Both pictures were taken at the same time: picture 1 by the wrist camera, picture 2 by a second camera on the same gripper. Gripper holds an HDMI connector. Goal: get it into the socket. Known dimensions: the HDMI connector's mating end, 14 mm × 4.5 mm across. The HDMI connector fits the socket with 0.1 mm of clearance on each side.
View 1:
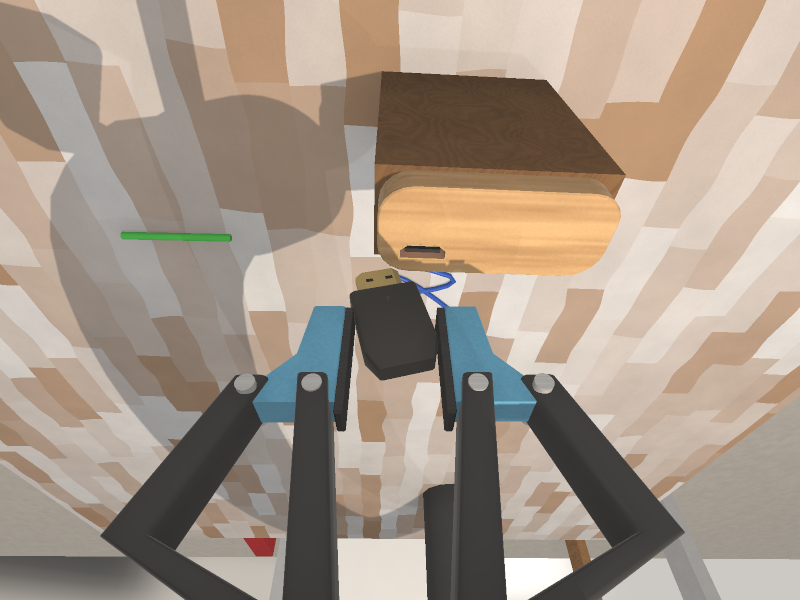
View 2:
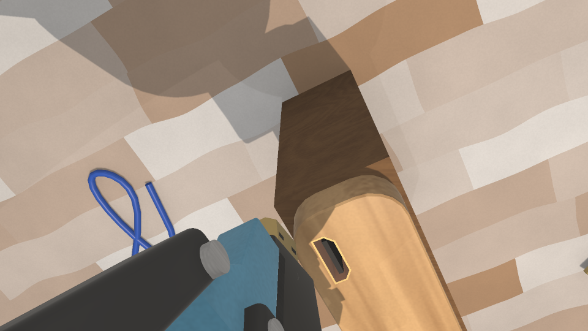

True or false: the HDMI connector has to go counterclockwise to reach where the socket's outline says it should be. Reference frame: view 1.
False.
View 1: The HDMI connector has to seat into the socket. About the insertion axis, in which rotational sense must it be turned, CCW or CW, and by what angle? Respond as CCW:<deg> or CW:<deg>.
CW:2.4
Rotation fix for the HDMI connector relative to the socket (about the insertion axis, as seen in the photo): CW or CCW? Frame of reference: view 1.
CW
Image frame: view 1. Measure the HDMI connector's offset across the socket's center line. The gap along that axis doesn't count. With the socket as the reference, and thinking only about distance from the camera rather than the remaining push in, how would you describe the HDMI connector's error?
Further from the camera than the target
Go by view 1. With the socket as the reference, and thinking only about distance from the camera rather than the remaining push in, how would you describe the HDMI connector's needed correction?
Closer to the camera
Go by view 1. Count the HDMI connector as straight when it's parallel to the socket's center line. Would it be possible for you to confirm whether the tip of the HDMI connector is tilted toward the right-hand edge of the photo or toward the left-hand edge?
It is tilted toward the left-hand edge.
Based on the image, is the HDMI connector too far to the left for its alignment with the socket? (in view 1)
Yes
